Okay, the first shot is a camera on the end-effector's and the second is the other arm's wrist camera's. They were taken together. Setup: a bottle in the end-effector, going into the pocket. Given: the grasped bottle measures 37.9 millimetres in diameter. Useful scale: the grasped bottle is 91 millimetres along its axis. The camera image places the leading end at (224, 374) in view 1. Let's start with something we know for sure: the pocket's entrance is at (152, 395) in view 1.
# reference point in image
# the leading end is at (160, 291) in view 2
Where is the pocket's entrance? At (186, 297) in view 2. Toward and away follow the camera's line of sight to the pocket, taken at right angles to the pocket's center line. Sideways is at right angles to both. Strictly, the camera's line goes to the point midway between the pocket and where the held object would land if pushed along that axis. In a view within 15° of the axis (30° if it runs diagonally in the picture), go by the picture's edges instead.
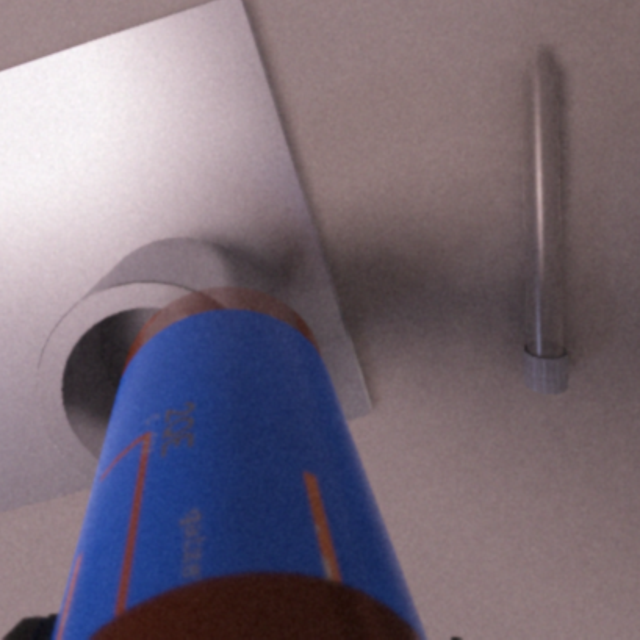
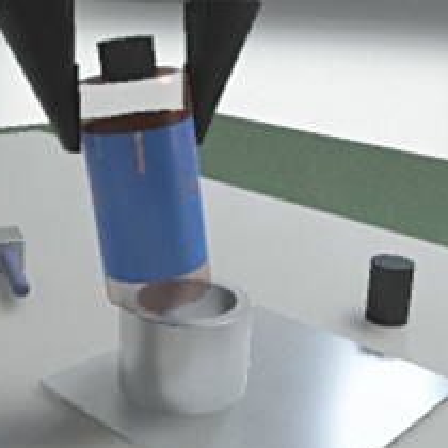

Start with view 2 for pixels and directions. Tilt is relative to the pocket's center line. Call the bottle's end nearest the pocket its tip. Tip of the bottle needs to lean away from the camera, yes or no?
No
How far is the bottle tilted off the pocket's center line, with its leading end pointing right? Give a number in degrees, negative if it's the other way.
9
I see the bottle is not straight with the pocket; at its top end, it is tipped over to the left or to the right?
It is tipped to the left.
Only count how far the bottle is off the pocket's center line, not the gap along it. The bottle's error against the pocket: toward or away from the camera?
Toward
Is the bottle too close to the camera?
Yes.
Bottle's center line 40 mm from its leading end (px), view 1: (233, 541)
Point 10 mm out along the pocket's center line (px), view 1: (139, 422)
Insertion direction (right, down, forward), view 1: [0.05, -0.15, 0.99]
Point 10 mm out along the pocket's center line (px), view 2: (187, 273)
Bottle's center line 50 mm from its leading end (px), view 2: (141, 158)
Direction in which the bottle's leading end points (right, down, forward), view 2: [0.11, 0.96, 0.27]
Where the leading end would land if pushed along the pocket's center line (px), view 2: (159, 314)
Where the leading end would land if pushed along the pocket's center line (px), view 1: (230, 353)
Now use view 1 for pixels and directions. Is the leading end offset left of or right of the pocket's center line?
Right
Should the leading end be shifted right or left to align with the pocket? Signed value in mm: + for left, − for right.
12.1
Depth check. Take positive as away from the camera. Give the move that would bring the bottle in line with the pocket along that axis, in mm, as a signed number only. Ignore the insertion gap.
+15.3
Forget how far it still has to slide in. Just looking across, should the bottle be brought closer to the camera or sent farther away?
farther away
